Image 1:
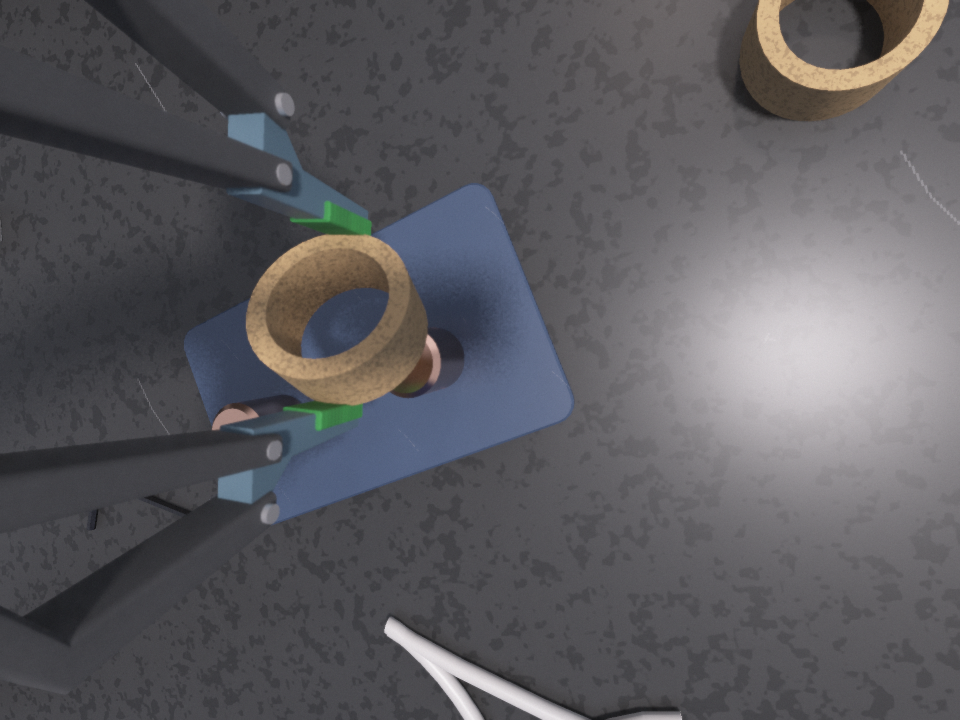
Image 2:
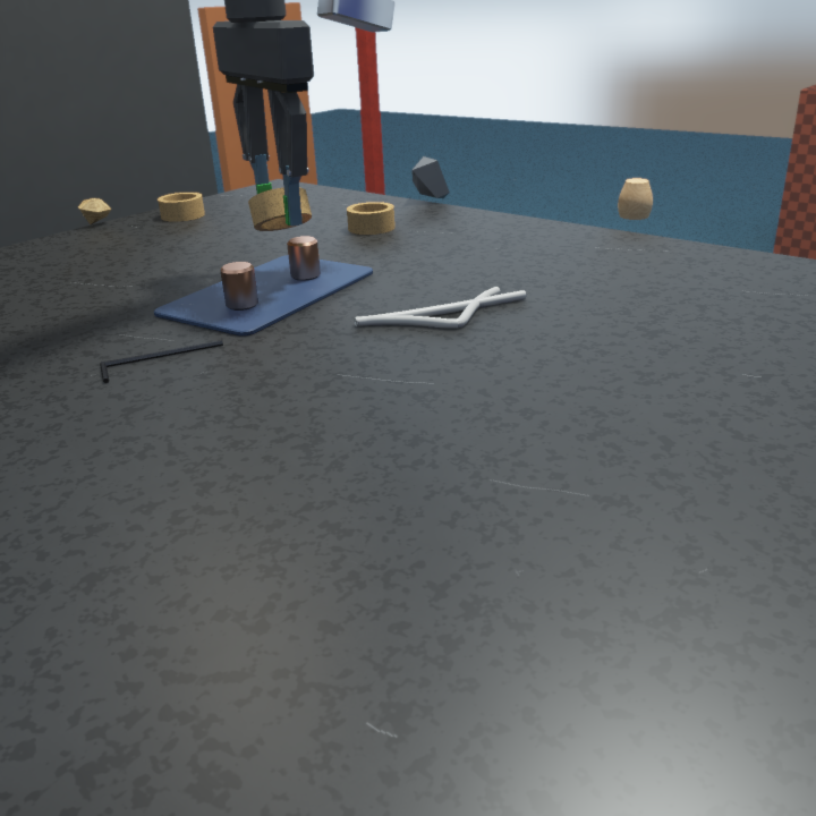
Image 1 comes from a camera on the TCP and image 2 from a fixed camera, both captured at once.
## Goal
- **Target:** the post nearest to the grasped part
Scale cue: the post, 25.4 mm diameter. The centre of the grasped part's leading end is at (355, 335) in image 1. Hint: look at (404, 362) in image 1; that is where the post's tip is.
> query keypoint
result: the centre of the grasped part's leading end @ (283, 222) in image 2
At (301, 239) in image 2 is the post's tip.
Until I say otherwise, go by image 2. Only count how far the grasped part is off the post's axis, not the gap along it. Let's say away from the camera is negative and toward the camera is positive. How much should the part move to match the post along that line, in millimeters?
+3.7 mm
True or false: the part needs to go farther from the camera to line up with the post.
False
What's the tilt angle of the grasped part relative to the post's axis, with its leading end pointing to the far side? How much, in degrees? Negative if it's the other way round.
-27
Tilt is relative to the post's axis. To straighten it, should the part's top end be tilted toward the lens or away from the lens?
Toward the lens, 27 degrees.
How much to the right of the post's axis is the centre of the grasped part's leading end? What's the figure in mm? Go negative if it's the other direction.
-13.6
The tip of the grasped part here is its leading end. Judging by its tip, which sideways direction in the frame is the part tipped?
Right
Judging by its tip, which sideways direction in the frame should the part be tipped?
Left
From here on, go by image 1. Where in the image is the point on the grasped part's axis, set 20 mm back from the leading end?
(329, 303)
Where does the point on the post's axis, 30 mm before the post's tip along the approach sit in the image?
(360, 368)
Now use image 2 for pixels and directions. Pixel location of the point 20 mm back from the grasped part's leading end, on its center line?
(277, 198)
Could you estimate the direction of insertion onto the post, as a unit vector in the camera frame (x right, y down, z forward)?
[0.04, 0.89, 0.46]
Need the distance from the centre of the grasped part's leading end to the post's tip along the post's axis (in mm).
14.6 mm
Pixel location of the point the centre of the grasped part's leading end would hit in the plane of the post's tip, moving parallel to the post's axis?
(285, 240)
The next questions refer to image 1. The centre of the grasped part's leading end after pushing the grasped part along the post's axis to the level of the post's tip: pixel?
(376, 335)
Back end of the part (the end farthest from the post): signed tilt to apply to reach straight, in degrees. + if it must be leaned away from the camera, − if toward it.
8°
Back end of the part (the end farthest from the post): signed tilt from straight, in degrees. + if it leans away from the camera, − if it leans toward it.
-8°
